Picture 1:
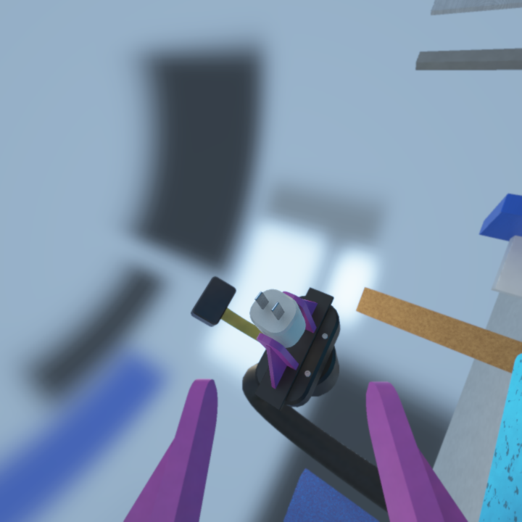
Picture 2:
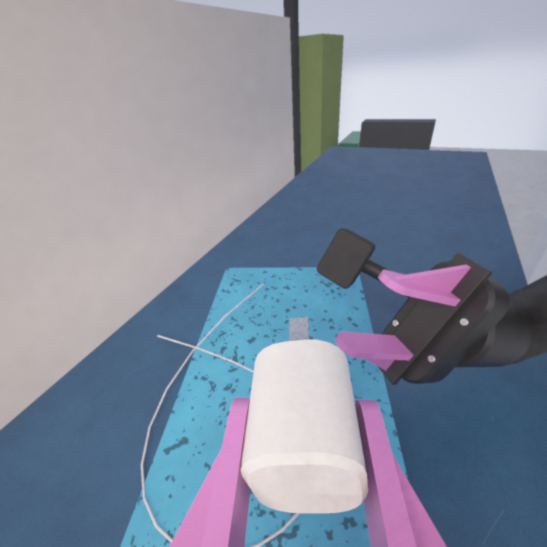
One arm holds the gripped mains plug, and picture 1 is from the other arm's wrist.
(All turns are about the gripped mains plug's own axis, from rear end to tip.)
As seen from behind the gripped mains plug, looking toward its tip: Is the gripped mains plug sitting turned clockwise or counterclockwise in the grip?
counterclockwise
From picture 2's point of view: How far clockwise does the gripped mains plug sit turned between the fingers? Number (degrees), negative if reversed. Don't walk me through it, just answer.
-8
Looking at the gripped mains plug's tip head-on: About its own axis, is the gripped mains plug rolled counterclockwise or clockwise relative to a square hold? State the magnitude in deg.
8° clockwise
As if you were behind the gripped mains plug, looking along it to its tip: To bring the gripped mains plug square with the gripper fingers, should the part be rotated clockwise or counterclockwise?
clockwise
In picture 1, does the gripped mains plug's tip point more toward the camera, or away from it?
toward
